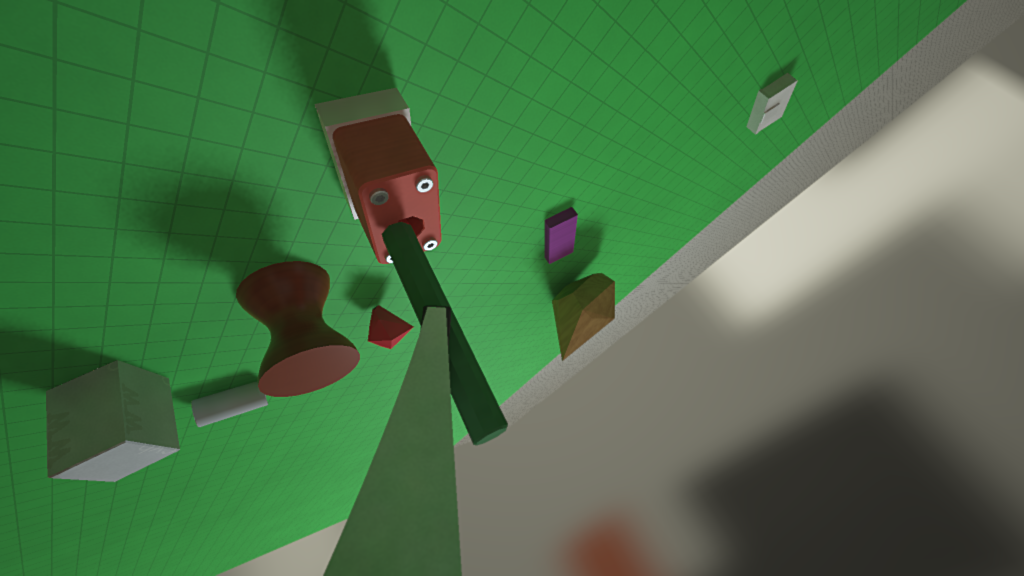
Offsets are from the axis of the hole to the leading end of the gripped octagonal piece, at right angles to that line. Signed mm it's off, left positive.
3.9 mm

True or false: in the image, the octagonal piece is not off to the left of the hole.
False

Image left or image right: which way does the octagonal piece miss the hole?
Image left

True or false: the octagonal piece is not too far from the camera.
True

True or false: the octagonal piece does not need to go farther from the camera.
False
